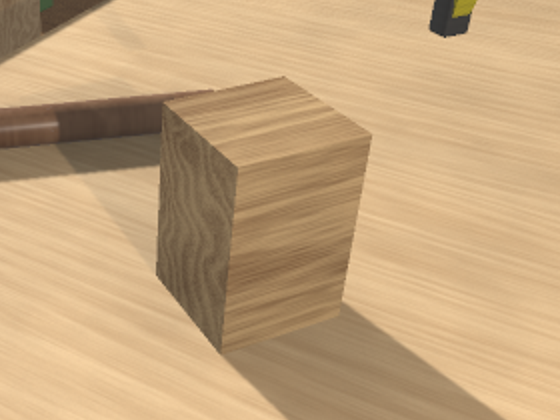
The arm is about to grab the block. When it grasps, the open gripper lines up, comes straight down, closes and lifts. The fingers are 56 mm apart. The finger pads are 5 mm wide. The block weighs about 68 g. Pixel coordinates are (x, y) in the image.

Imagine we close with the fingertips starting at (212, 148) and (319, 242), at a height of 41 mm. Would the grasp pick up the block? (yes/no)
yes
